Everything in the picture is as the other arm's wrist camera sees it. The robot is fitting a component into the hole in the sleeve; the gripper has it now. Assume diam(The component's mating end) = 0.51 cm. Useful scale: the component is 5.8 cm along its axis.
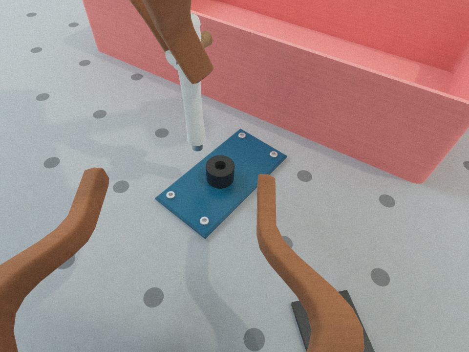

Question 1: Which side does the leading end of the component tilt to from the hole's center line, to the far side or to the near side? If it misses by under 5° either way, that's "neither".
neither

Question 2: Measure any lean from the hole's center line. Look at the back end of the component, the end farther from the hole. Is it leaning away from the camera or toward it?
Away

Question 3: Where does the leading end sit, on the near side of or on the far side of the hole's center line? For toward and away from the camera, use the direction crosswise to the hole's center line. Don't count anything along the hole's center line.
Far side

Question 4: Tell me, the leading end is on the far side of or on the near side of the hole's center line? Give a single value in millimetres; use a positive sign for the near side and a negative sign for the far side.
-2.0

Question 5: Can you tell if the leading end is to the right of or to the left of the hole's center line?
Left

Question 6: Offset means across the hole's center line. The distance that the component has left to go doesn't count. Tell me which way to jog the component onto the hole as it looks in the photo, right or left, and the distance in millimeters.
Right, 10.5 millimeters

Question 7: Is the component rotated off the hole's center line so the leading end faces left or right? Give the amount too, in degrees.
Right, 2°
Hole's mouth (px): (220,165)
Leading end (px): (197,147)
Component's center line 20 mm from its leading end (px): (193,112)
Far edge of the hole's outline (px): (220,160)
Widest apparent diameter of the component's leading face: 11 px
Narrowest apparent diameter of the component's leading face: 8 px
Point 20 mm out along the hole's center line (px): (220,135)
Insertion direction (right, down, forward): [-0.03, 0.62, 0.78]
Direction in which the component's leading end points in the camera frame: [0.00, 0.64, 0.77]
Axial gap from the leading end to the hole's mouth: 10.5 mm
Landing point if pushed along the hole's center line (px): (198,162)
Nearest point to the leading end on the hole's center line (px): (220,150)
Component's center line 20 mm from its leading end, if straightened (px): (195,113)
